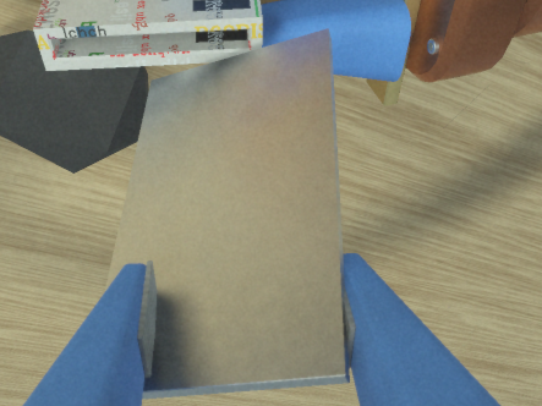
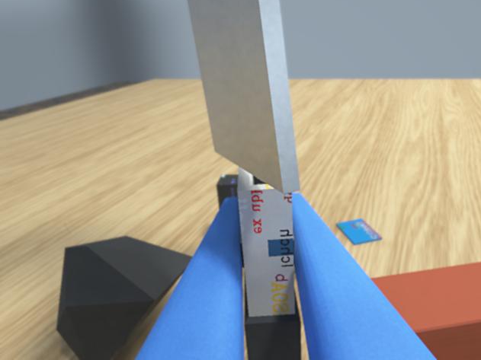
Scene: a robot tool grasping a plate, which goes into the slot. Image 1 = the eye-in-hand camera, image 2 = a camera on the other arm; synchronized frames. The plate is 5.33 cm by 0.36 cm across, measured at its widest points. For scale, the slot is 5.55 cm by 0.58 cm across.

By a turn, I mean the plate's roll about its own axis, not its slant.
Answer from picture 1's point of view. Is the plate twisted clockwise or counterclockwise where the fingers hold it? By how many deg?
counterclockwise, 20°
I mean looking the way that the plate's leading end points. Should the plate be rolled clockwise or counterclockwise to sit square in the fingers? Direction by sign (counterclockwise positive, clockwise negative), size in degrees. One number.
-20
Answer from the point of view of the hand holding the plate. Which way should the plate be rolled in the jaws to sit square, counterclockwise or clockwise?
clockwise
